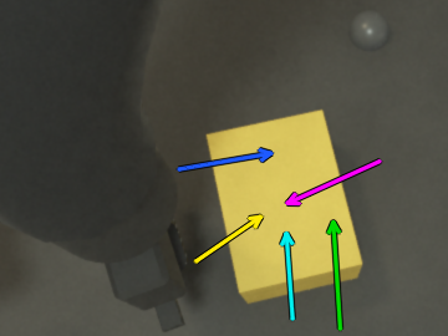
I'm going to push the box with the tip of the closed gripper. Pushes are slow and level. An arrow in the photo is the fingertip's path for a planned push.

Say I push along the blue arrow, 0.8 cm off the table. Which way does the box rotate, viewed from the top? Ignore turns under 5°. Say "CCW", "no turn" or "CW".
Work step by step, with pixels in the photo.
The push goes from (179, 169) to (270, 153).
In the photo, it goes mostly right.
The center of mass is at (284, 208). Projected to the push's height, it's at (285, 215).
The push's line passes above the center of mass.
Pushing right, above the center of mass, turns it clockwise.
Answer: CW
